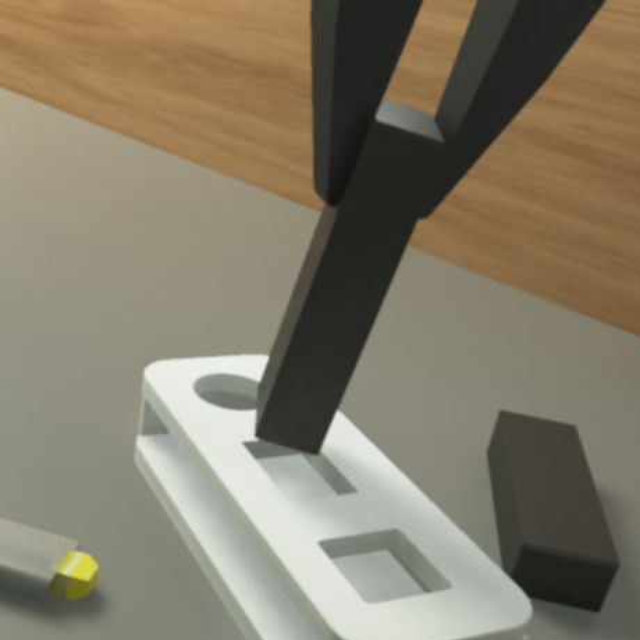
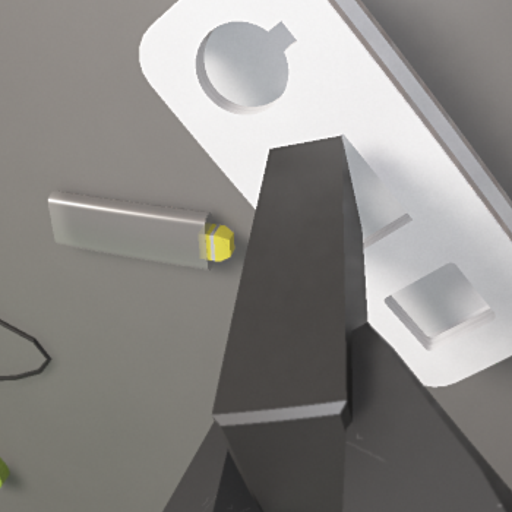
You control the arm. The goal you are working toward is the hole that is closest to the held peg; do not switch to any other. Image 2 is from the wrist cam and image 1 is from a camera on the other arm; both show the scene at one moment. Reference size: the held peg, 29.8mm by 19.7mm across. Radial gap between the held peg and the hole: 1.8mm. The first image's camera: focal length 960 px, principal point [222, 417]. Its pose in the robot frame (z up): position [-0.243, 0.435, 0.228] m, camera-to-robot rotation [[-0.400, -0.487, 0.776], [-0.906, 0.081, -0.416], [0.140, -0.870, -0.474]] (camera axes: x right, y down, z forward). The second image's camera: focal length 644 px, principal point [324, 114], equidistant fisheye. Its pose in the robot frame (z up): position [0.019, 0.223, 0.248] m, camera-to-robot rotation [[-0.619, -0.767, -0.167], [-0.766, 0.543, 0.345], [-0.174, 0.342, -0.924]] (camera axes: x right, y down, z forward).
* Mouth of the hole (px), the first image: [298, 466]
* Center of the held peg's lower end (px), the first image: [285, 422]
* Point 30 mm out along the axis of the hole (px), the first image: [316, 377]
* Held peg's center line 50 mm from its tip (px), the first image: [342, 276]
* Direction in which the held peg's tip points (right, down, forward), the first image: [-0.28, 0.81, 0.51]
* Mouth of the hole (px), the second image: [347, 198]
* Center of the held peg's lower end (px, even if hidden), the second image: [317, 188]
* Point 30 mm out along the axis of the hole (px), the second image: [330, 252]
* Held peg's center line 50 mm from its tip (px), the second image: [311, 300]
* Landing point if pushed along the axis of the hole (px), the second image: [323, 173]
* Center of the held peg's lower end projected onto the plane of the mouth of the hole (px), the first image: [280, 449]
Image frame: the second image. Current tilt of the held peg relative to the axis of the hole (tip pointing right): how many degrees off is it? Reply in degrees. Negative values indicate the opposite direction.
-9
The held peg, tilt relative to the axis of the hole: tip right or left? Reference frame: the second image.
Left
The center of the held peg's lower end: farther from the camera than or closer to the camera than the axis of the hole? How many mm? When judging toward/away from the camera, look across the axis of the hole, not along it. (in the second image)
Closer, 4.9 mm
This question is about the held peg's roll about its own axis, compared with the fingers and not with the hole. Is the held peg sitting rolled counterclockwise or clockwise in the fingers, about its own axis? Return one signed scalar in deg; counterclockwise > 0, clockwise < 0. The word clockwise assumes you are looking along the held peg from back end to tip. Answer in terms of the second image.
-26
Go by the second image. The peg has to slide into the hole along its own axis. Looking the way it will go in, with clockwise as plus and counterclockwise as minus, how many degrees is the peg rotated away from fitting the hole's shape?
+27°
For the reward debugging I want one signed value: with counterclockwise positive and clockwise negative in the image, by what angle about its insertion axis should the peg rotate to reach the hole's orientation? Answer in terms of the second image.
27°
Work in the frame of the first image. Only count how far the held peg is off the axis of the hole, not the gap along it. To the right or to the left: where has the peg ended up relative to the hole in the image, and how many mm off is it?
To the left, 6.3 mm
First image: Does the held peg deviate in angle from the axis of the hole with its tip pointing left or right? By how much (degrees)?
Left, 9°
